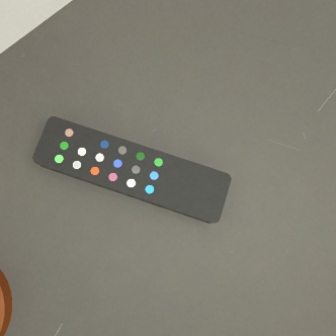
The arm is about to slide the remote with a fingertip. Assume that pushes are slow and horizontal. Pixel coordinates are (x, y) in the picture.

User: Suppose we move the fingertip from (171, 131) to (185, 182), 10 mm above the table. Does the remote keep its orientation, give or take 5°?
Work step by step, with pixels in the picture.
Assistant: In the picture, it goes mostly down.
The center of mass is at (131, 169).
The push's line passes right of the center of mass.
Pushing down, right of the center of mass, turns it clockwise.
Answer: No
